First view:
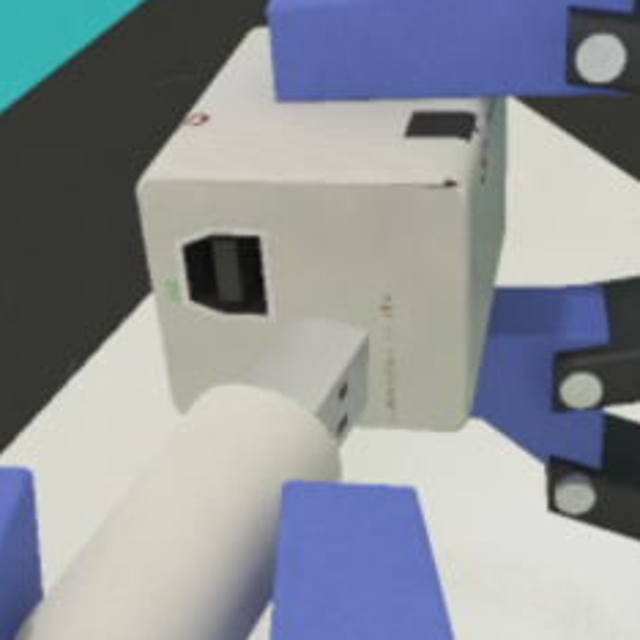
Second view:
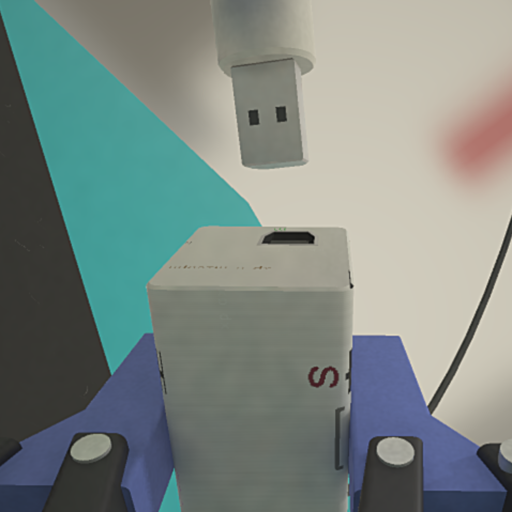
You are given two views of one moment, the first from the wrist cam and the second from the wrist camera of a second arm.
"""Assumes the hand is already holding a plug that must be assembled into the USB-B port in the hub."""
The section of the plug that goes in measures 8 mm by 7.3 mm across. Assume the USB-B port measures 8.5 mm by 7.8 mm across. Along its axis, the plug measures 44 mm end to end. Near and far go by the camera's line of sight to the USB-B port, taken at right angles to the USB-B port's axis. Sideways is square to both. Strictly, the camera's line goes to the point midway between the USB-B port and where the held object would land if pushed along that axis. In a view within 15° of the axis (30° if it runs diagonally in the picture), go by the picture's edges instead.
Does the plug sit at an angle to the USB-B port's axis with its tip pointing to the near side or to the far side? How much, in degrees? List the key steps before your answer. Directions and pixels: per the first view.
Tip at (329, 356)
30 mm back along its center line: (157, 605)
If it were straight, that would be at (242, 590)
The difference has a component of 57.5 px to the far side
At about 10.34 px/mm, that's 57.5 / 10.34 = 5.6 mm
Its back end leans asin(5.6 / 30) = 11° that way, so its tip points to the near side
Final answer: 11° to the near side
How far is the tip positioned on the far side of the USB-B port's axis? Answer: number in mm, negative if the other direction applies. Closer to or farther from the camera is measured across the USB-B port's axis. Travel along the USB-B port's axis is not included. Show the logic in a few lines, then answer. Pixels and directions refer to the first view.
The first view: tip at (329, 356), USB-B port at (224, 274)
The second view: tip at (278, 165), USB-B port at (289, 237)
Let g be the gap along the axis, d the offset away from the first view's camera, and s the offset to the right in the first view
s ≈ 11.5 mm
In the first view it looks 1.7 mm out along the axis: 0.54 g + 0.84 d - 0.07 s = 1.7
In the second view it looks 9.6 mm out along the axis: 0.96 g + 0.14 d - 0.23 s = 9.6
Solving: g = 13.6 mm, d = -5.8 mm
Final answer: -5.8
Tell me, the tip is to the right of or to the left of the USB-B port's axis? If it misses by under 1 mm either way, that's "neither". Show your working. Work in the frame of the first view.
Tip at (329, 356), USB-B port at (224, 274)
Gap along the axis ≈ 13.5 mm
Pushed straight in, it lands at (357, 280)
Its miss has a component of 123.2 px right
Scale that way ≈ 10.68 px/mm
Offset = 123.2 / 10.68 = 11.5 mm
Final answer: Right
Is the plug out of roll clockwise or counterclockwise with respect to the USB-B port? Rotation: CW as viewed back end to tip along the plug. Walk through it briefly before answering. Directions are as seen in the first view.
Across its tip, its midline runs from (290, 345) to (369, 367)
Matched to the USB-B port, that would run from (290, 348) to (369, 363)
So it's rolled about 6° clockwise
Final answer: Clockwise
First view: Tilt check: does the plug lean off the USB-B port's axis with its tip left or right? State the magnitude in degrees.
9° right
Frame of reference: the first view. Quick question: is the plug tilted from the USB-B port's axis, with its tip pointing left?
No
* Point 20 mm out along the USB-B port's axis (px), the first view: (162, 388)
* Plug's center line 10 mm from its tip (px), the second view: (270, 85)
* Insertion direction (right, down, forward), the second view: [0.00, 0.91, 0.42]
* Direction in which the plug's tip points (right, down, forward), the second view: [0.09, 0.97, 0.21]
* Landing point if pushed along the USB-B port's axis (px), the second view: (282, 261)
